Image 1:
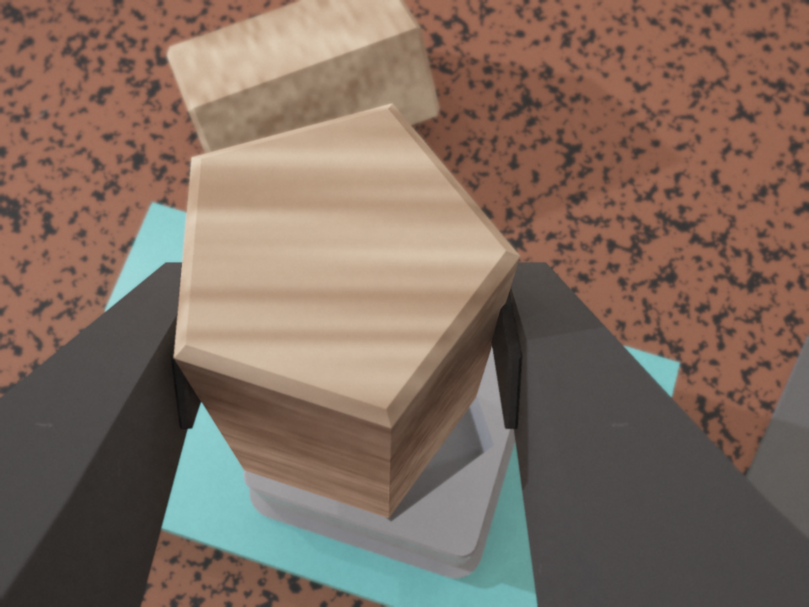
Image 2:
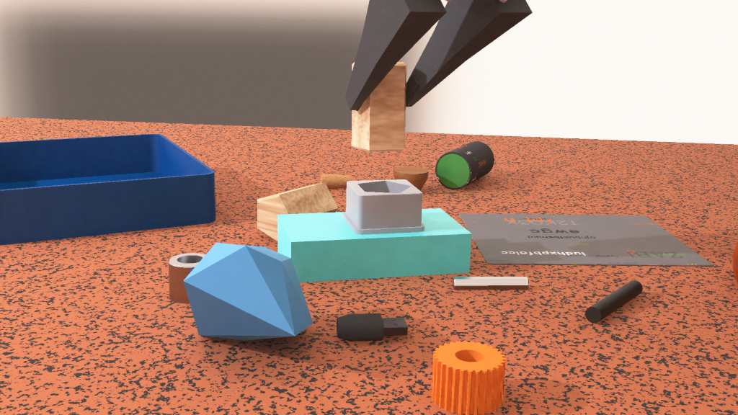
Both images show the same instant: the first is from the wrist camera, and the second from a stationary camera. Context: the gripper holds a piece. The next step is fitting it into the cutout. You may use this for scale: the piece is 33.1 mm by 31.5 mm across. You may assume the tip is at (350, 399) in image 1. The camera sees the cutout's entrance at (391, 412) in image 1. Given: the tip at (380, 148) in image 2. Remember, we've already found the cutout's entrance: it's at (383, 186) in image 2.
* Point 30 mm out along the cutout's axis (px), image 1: (388, 366)
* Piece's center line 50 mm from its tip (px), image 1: (334, 251)
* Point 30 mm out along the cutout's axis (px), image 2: (385, 138)
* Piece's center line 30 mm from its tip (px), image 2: (381, 97)
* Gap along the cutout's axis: 24.8 mm
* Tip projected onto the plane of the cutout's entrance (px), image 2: (379, 189)
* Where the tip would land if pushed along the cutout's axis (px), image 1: (358, 432)
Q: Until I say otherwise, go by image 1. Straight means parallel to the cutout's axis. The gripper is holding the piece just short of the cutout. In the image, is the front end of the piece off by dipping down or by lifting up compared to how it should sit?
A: down
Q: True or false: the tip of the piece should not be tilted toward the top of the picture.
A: False
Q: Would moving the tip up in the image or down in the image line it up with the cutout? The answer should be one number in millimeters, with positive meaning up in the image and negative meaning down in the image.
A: 3.4
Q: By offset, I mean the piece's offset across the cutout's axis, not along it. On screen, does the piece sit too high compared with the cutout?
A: No
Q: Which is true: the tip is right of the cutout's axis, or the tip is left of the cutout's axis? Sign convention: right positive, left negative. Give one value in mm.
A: -5.3
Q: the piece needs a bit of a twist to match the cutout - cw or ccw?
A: cw
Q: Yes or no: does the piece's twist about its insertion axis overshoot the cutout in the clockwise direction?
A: No
